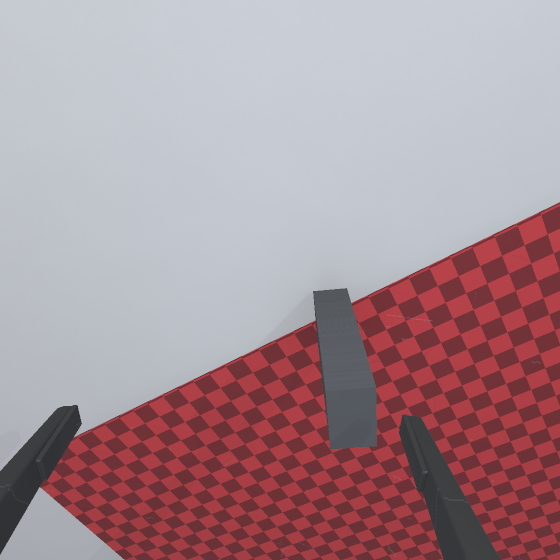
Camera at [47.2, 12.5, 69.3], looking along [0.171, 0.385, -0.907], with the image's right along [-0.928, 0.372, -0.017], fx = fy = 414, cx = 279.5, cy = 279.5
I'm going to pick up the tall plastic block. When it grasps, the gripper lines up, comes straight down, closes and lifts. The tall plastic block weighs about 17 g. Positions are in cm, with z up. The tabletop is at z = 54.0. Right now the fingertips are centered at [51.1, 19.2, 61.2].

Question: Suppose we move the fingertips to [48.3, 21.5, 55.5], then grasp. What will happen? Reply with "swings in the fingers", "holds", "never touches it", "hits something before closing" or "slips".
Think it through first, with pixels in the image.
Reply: Open fingertips: [239, 334] and [450, 340]
Their height above the table: 1.5 cm
Way in: clear.
The fingers overlap it by 4.6 cm from their tips.
Width at the pads: 1.4 cm
Once gripped, the pads press on it head-on.
Weight: about 17 g
Center of mass: [339, 356], 0.2 cm horizontally from the middle of where it's gripped
The pads can hold that.
Answer: holds

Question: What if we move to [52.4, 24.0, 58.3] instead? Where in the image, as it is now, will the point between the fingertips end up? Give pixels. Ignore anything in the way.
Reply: [268, 465]

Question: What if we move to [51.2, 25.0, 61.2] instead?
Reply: [312, 553]
